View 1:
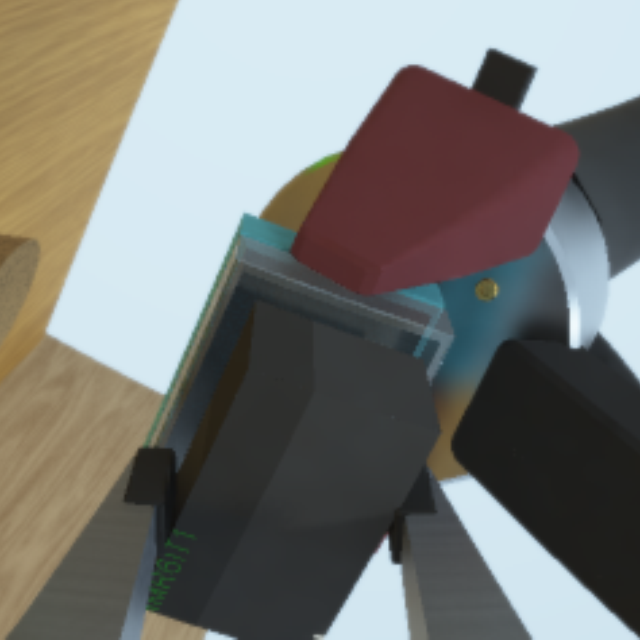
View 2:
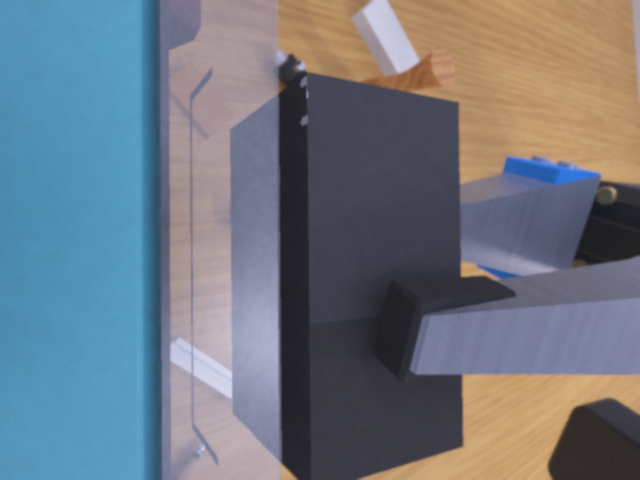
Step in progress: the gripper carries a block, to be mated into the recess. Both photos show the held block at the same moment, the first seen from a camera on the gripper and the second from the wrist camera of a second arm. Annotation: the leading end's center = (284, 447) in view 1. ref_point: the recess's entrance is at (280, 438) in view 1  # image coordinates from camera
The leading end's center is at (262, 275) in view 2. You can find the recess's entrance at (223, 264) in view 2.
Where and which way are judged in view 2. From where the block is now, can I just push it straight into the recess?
Yes. It's lined up and straight, so push it straight in.
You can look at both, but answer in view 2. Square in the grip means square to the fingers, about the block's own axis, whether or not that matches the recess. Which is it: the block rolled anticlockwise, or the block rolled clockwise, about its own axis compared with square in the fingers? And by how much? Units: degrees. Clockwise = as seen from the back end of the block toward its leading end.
20° clockwise
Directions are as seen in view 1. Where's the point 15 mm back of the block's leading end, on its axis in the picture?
(282, 499)
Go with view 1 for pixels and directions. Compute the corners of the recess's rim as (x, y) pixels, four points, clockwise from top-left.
(242, 271), (441, 342), (315, 578), (132, 517)
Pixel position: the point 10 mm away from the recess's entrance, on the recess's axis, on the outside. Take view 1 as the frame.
(279, 470)
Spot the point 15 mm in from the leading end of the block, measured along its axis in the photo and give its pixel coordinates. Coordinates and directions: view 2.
(356, 271)
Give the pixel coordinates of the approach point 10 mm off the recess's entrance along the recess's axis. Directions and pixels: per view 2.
(294, 262)
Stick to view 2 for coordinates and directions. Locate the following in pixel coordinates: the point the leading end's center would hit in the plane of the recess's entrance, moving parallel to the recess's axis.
(223, 277)
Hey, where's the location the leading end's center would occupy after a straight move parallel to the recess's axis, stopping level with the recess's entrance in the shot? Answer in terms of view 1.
(284, 430)
